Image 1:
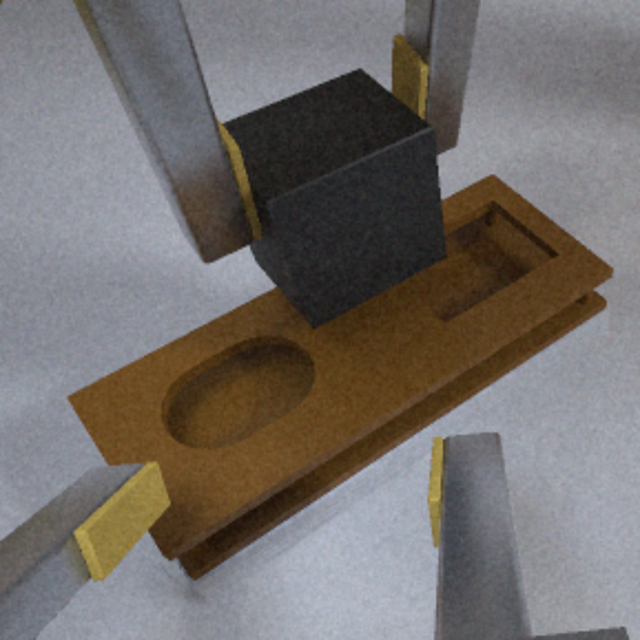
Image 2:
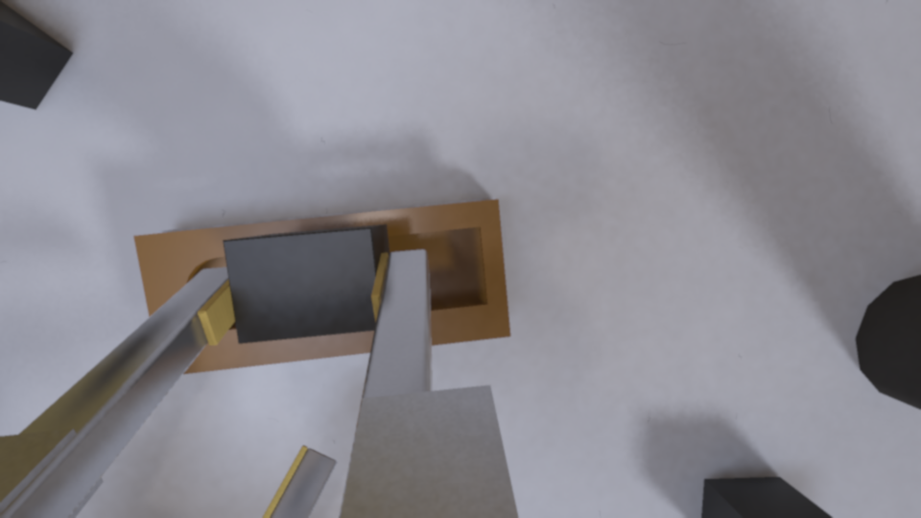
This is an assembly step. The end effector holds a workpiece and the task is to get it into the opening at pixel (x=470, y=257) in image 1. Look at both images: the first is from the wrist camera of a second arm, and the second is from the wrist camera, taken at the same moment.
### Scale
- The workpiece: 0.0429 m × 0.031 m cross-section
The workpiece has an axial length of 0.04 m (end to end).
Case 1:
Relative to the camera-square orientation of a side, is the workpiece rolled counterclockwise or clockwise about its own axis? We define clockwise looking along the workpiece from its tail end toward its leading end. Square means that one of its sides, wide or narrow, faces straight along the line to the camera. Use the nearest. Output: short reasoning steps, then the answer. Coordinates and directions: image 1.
Across its leading end, its midline runs from [286, 295] to [414, 229]
Square to the camera, that would run from [277, 276] to [425, 246]
So it's rolled about 22° counterclockwise
Answer: counterclockwise

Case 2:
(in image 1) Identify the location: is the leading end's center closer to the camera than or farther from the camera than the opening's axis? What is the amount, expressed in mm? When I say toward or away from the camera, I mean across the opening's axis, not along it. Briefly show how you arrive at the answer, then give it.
Leading end at [352, 261], opening at [470, 257]
Gap along the axis ≈ 14.7 mm
Pushed straight in, it lands at [362, 298]
Its miss has a component of 27.3 px closer to the camera
Scale that way ≈ 2.34 px/mm
Offset = 27.3 / 2.34 = 11.7 mm
Answer: 11.7 mm closer

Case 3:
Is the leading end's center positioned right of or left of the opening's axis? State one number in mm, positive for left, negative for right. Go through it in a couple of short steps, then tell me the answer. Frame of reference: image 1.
Leading end at [352, 261], opening at [470, 257]
Gap along the axis ≈ 14.7 mm
Pushed straight in, it lands at [362, 298]
Its miss has a component of 113.3 px left
Scale that way ≈ 3.26 px/mm
Offset = 113.3 / 3.26 = 34.8 mm
Answer: 34.8
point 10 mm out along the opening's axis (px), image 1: [469, 232]
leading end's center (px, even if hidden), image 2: [335, 269]
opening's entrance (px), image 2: [430, 271]
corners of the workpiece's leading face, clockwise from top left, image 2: [274, 234], [385, 225], [393, 302], [285, 312]
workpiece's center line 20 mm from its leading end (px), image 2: [321, 276]
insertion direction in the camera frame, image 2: [-0.06, -0.12, 0.99]
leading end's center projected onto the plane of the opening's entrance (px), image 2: [343, 264]
